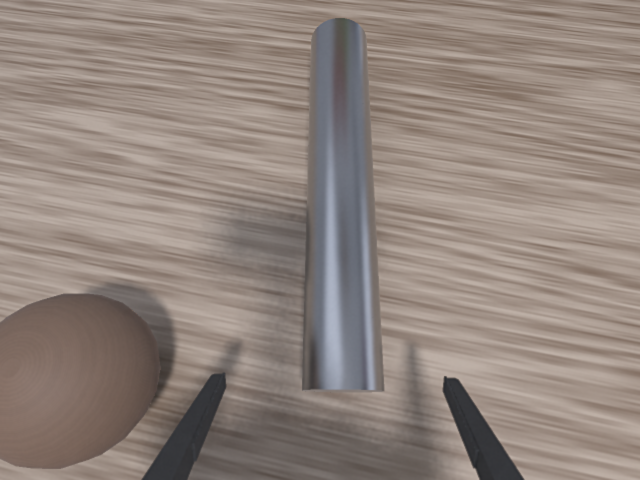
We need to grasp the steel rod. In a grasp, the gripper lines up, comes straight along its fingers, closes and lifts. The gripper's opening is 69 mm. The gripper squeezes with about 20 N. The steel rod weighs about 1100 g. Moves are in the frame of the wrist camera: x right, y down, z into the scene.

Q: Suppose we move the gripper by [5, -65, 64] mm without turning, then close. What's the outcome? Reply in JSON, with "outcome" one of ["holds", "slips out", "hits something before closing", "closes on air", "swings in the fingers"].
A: {"outcome": "holds"}
